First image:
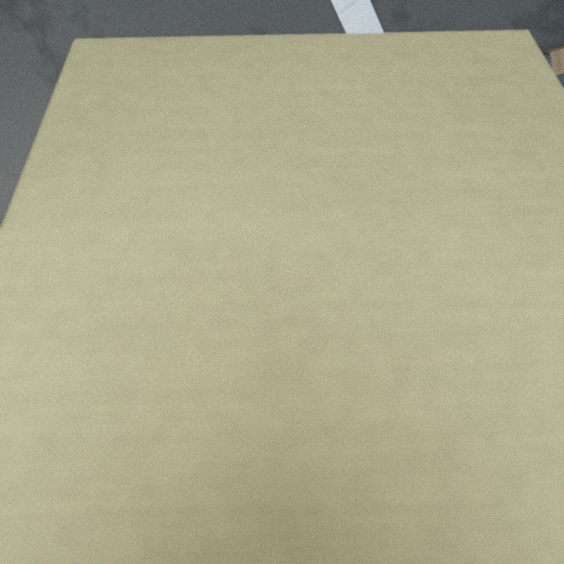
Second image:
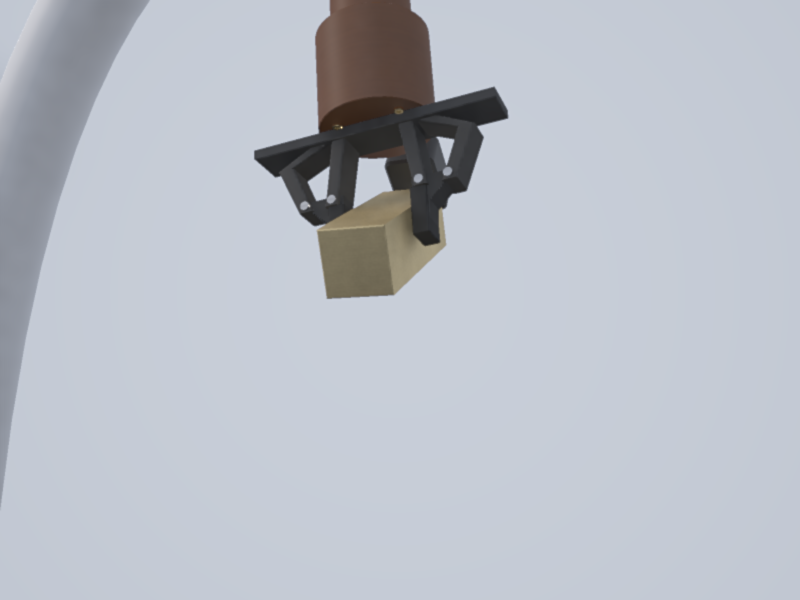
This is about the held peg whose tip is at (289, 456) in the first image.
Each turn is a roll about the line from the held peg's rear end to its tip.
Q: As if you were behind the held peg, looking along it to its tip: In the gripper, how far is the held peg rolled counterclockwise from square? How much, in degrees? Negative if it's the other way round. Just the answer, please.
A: 8

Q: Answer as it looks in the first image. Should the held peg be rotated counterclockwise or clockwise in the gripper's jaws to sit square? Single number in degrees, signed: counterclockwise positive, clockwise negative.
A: -8

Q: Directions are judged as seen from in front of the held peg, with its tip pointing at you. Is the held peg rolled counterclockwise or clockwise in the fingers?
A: Clockwise
